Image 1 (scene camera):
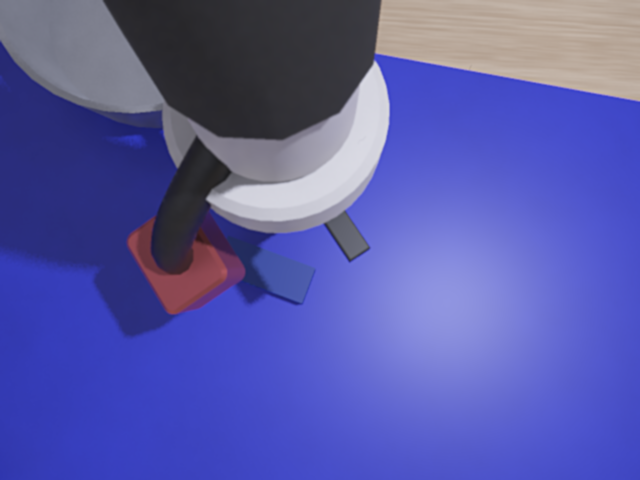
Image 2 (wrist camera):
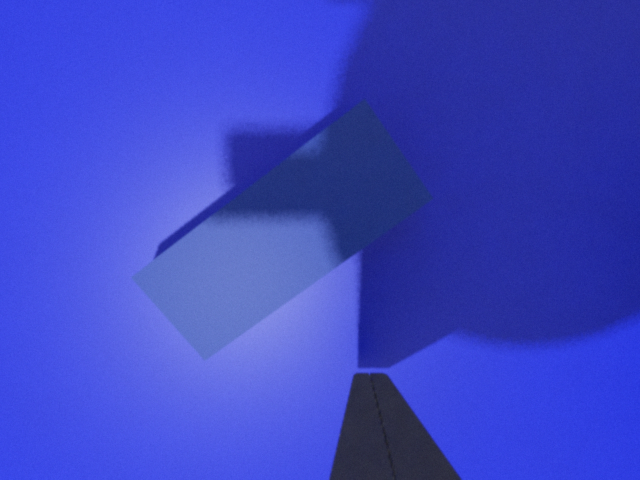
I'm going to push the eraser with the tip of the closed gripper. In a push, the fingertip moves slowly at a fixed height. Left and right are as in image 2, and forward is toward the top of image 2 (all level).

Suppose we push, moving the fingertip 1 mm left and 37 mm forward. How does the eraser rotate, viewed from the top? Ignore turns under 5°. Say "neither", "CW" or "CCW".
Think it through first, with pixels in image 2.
The push goes from [369, 382] to [368, 197].
In image 2, it goes mostly up.
The center of mass is at [281, 231].
The push's line passes right of the center of mass.
Pushing up, right of the center of mass, turns it counterclockwise.
Answer: CCW
